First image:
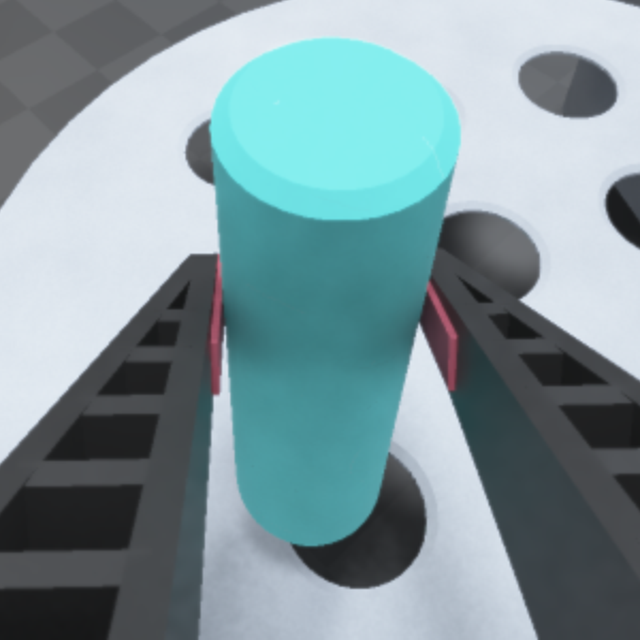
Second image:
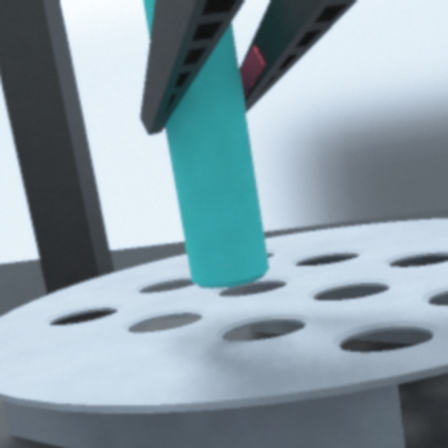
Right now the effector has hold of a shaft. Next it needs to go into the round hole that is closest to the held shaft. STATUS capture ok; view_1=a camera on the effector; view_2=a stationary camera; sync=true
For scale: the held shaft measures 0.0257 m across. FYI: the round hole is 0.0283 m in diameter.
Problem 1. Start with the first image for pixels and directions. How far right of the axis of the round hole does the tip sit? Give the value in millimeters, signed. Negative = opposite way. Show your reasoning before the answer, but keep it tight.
Tip at (307, 474), round hole at (354, 508)
Gap along the axis ≈ 18.7 mm
Pushed straight in, it lands at (304, 512)
Its miss has a component of 49.0 px left
Scale that way ≈ 5.19 px/mm
Offset = 49.0 / 5.19 = 9.4 mm
Final answer: -9.4
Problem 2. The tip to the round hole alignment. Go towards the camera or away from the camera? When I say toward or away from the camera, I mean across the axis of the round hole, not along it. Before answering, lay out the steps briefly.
The first image: tip at (307, 474), round hole at (354, 508)
The second image: tip at (231, 280), round hole at (263, 327)
Let g be the gap along the axis, d the offset away from the first image's camera, and s the offset to the right in the first image
s ≈ -9.4 mm
In the first image it looks 3.5 mm out along the axis: 0.35 g + 0.93 d + 0.07 s = 3.5
In the second image it looks 16.7 mm out along the axis: 0.97 g + 0.23 d + 0.09 s = 16.7
Solving: g = 18.7 mm, d = -2.6 mm
Final answer: away
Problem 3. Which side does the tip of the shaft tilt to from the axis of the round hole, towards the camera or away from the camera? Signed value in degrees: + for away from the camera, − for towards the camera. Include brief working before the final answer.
Tip at (307, 474)
50 mm back along its center line: (319, 328)
If it were straight, that would be at (319, 328)
The difference has a component of 0.0 px towards the camera
At about 6.42 px/mm, that's 0.0 / 6.42 = 0.0 mm
Its rear end leans asin(0.0 / 50) = 0° that way
Final answer: 0
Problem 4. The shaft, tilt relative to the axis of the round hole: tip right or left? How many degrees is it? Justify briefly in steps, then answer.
Tip at (307, 474)
50 mm back along its center line: (319, 328)
If it were straight, that would be at (319, 328)
The difference has a component of 0.0 px left
At about 7.32 px/mm, that's 0.0 / 7.32 = 0.0 mm
Its rear end leans asin(0.0 / 50) = 0° that way
Final answer: 0 degrees
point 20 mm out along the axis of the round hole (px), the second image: (254, 269)
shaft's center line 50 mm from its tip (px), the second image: (205, 123)
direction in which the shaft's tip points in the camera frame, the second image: [0.17, 0.94, 0.28]
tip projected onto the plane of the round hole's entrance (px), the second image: (240, 335)
